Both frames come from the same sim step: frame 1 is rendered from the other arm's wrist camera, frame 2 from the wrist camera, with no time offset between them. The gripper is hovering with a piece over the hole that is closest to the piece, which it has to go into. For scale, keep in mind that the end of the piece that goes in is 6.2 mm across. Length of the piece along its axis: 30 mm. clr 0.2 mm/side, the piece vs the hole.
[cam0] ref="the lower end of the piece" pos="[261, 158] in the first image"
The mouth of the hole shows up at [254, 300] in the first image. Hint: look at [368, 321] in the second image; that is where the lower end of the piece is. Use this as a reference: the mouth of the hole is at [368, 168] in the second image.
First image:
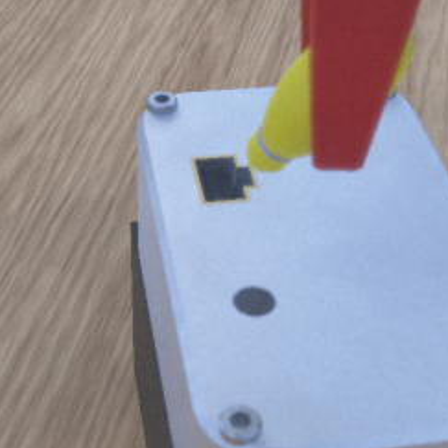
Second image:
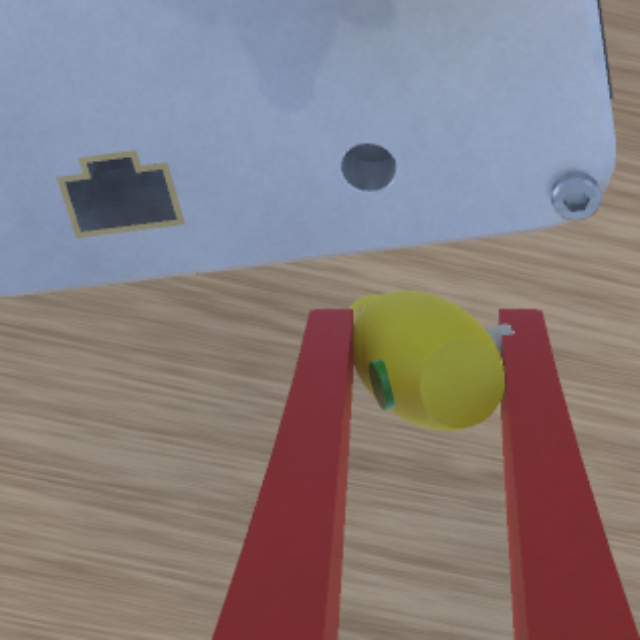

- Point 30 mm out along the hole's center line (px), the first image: [267, 144]
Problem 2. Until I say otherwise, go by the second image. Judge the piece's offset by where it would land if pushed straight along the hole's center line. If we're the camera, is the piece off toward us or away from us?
away from us
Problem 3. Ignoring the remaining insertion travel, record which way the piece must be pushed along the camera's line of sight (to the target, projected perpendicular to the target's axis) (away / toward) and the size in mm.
Toward, 0.6 mm
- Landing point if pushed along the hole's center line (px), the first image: [249, 310]
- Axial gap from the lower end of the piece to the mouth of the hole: 29.4 mm
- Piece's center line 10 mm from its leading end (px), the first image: [298, 121]
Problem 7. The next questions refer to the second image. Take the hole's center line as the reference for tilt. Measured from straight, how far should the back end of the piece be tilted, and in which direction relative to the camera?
28°, away from the camera
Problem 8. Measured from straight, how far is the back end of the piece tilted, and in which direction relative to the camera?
28°, toward the camera
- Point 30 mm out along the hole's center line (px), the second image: [346, 317]
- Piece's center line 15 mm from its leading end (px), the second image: [411, 350]
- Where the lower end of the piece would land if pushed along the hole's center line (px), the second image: [387, 175]
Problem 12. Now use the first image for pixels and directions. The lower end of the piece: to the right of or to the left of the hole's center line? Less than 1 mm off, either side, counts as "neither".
neither
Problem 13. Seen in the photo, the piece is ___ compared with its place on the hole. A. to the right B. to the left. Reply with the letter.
B
